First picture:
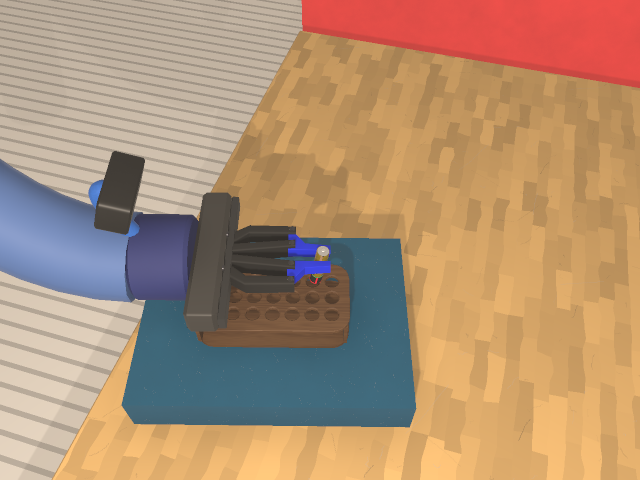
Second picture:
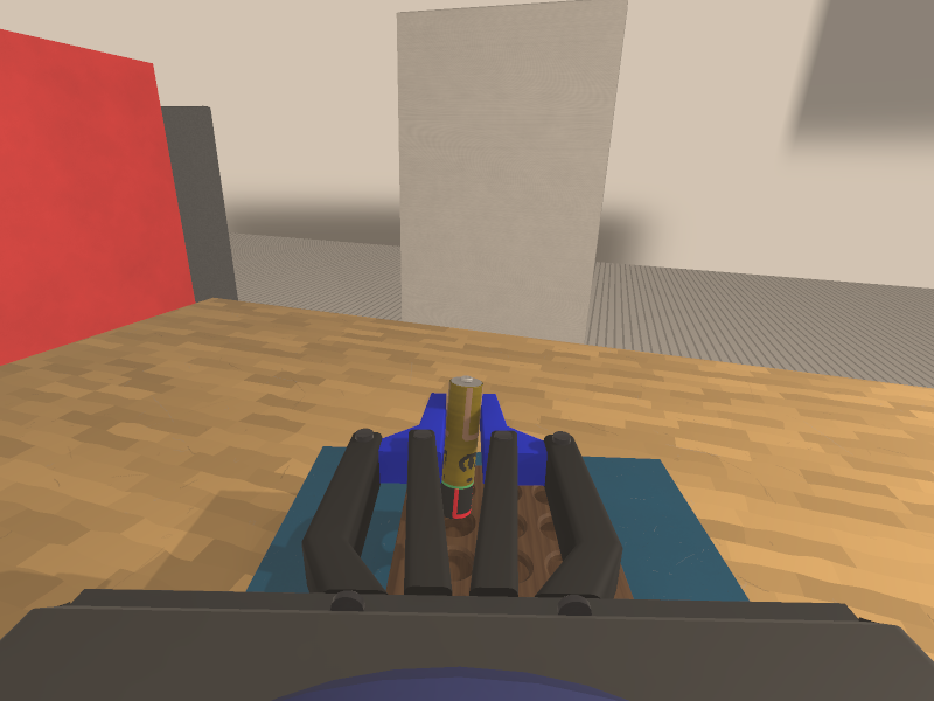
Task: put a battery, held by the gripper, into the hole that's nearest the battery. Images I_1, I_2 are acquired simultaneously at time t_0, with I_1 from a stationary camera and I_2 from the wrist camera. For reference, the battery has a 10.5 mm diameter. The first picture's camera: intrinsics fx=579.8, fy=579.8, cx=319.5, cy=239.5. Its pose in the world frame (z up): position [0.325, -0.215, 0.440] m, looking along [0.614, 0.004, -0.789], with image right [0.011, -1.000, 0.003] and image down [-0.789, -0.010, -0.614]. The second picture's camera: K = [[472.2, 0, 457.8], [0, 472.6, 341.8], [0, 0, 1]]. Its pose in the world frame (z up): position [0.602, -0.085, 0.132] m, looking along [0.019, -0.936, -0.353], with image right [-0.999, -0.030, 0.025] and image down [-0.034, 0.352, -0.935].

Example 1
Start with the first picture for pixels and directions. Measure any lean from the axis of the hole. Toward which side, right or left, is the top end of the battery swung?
right
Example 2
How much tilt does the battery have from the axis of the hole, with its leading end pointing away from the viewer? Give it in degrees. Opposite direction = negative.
3
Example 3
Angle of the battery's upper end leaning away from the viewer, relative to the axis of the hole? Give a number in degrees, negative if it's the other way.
-3
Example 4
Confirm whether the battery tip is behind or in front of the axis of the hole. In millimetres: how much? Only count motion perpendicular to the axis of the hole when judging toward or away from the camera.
0 mm
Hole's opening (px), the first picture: (312, 280)
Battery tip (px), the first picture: (315, 278)
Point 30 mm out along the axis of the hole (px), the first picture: (312, 260)
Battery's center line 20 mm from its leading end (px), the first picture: (318, 266)
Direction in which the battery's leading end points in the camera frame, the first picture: [-0.15, 0.56, 0.81]
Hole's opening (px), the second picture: (455, 522)
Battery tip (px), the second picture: (454, 510)
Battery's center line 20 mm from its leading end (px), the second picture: (459, 453)
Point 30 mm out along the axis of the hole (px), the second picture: (457, 441)
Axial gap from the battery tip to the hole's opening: 2 mm
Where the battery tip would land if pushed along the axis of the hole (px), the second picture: (454, 516)
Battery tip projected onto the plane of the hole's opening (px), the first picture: (315, 280)
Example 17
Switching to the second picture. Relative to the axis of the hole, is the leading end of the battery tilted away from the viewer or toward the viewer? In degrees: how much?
8° toward
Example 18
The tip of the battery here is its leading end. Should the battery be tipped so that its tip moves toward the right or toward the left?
Its tip should move toward the right.
